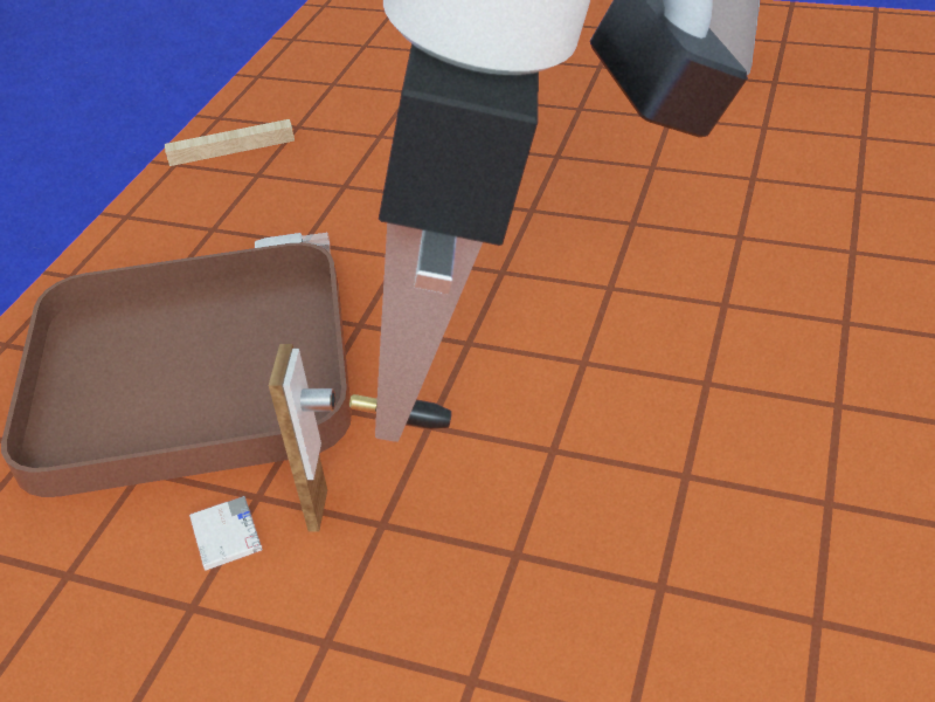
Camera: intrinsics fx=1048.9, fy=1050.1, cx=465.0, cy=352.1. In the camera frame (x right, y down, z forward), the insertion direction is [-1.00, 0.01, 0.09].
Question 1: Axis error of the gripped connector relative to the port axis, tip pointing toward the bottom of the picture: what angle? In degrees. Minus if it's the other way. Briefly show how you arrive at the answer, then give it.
Tip at [350, 400]
30 mm back along its center line: [425, 414]
If it were straight, that would be at [426, 400]
The difference has a component of 14.8 px toward the bottom of the picture
At about 2.58 px/mm, that's 14.8 / 2.58 = 5.7 mm
Its back end leans asin(5.7 / 30) = 11° that way, so its tip points toward the top of the picture
Final answer: -11
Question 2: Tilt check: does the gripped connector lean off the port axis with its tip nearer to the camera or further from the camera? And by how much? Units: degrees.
nearer, 11°
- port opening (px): [333, 399]
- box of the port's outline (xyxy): [331, 392, 334, 407]
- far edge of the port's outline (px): [334, 399]
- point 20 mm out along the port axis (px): [383, 399]
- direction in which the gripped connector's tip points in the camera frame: [-0.98, -0.19, -0.10]
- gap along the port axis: 8.0 mm
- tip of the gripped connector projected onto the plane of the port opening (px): [329, 400]
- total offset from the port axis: 5.6 mm
